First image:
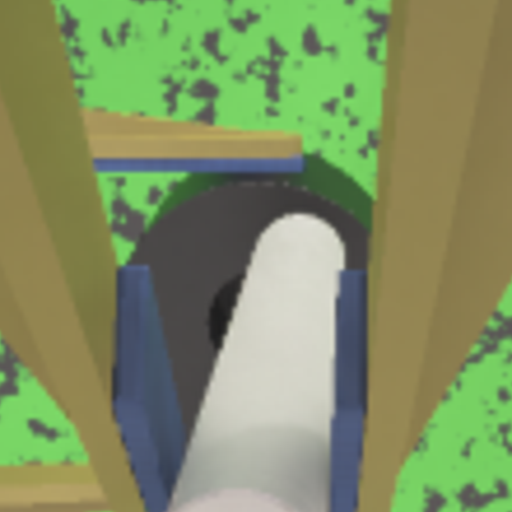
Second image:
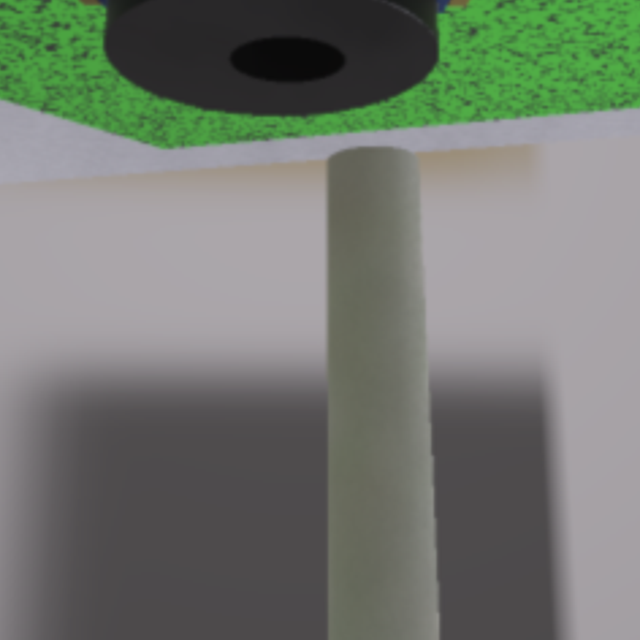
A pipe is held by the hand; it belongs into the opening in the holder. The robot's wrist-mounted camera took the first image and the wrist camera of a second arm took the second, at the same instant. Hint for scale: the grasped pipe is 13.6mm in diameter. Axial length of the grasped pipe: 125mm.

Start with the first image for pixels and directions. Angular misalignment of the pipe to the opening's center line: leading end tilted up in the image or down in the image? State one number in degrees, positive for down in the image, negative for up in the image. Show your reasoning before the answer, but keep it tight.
Leading end at (299, 261)
50 mm back along its center line: (283, 342)
If it were straight, that would be at (292, 342)
The difference has a component of 0.2 px up in the image
At about 8.21 px/mm, that's 0.2 / 8.21 = 0.0 mm
Its back end leans asin(0.0 / 50) = 0° that way
Answer: 0

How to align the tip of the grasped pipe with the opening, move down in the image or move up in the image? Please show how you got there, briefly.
Leading end at (299, 261), opening at (261, 324)
Gap along the axis ≈ 13.3 mm
Pushed straight in, it lands at (301, 245)
Its miss has a component of 79.5 px up in the image
Scale that way ≈ 6.35 px/mm
Offset = 79.5 / 6.35 = 12.5 mm
Answer: down

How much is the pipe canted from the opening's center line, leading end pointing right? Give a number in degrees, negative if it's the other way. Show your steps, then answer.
Leading end at (299, 261)
50 mm back along its center line: (283, 342)
If it were straight, that would be at (292, 342)
The difference has a component of 8.5 px left
At about 8.24 px/mm, that's 8.5 / 8.24 = 1.0 mm
Its back end leans asin(1.0 / 50) = 1° that way, so its leading end points right
Answer: +1
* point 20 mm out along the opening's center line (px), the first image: (255, 355)
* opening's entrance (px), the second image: (287, 61)
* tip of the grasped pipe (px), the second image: (372, 161)
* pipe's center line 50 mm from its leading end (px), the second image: (381, 535)
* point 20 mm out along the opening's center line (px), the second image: (285, 193)
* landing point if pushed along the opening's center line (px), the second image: (371, 77)
